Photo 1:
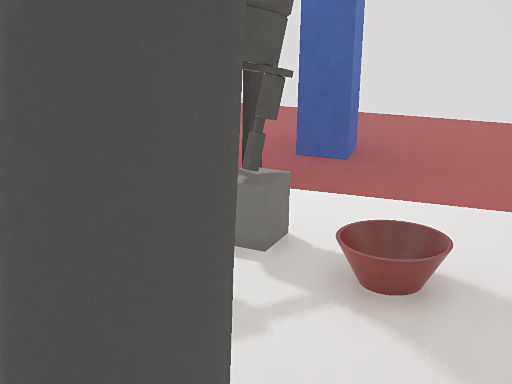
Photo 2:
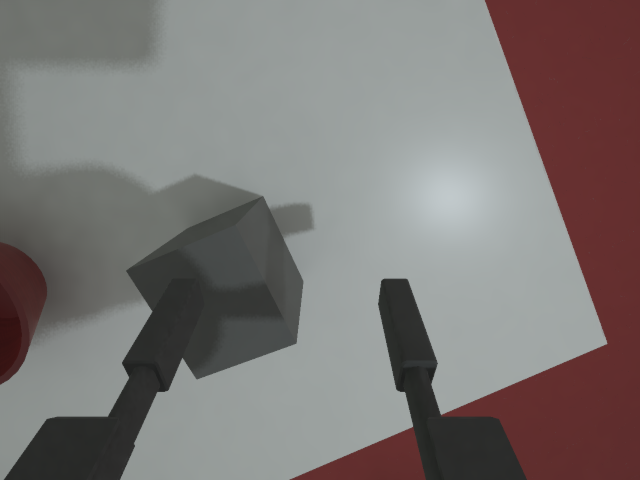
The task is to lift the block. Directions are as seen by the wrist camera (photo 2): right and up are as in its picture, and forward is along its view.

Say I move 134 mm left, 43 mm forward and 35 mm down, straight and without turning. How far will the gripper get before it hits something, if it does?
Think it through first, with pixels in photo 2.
Path of the gripper's tip: (290, 292) to (17, 351)
Height above the table: 66 mm to 36 mm
After 37 mm, a finger hits the block at (284, 323).
Answer: About 37 mm

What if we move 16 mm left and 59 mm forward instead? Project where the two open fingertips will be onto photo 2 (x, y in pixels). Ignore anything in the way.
(212, 274) and (328, 274)

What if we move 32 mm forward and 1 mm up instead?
(228, 278) and (365, 278)
